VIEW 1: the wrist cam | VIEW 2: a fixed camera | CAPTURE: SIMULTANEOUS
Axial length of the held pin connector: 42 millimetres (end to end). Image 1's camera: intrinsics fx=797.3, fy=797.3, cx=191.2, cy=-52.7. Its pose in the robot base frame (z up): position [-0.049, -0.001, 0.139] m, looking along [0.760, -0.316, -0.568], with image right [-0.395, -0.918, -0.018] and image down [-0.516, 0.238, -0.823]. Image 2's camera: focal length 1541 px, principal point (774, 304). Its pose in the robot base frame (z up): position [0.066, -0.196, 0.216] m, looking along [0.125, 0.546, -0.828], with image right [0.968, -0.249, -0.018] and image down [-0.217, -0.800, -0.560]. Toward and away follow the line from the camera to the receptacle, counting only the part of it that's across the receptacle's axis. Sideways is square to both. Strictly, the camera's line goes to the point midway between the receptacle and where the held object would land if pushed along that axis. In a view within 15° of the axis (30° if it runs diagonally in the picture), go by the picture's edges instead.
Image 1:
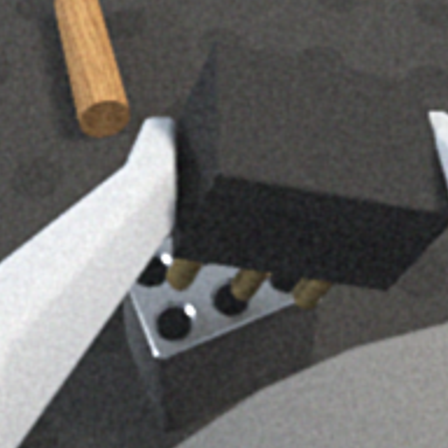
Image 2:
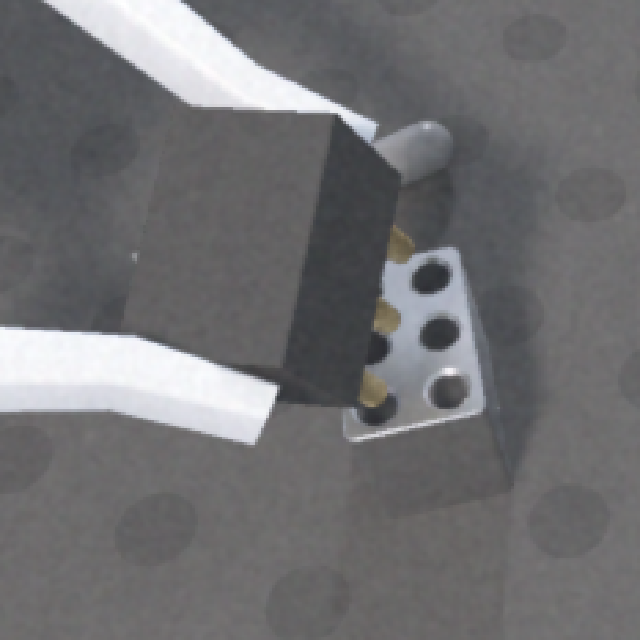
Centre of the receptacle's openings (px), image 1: (218, 271)
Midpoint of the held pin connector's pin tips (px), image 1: (241, 256)
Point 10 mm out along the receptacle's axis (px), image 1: (218, 240)
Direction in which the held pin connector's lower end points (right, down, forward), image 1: [-0.29, 0.73, 0.62]
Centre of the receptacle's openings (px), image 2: (403, 339)
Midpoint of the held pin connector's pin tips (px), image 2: (353, 318)
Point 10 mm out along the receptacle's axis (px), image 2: (390, 306)
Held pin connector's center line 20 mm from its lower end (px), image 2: (297, 280)
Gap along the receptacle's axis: 12 mm
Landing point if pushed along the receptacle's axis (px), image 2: (370, 356)
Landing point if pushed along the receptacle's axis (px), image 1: (240, 292)

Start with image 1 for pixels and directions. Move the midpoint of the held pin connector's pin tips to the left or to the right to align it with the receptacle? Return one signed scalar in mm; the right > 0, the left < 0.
-4

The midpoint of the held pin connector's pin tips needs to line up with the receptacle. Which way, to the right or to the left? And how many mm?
4 mm left

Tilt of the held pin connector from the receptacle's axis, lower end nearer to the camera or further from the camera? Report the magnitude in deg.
5° further

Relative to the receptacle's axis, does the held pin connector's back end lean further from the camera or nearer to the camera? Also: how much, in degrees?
5° nearer

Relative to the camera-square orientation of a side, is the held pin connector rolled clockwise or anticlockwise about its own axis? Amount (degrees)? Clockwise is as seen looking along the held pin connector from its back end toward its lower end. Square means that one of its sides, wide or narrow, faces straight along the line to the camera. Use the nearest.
33° anticlockwise

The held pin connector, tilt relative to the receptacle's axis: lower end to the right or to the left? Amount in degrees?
18° left

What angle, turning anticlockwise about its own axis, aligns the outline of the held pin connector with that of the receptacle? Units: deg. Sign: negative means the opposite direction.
23

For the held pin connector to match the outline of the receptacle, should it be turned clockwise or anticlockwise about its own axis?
Anticlockwise

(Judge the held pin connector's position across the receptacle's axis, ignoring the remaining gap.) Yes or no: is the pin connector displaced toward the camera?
Yes

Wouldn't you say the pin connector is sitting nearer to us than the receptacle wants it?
Yes
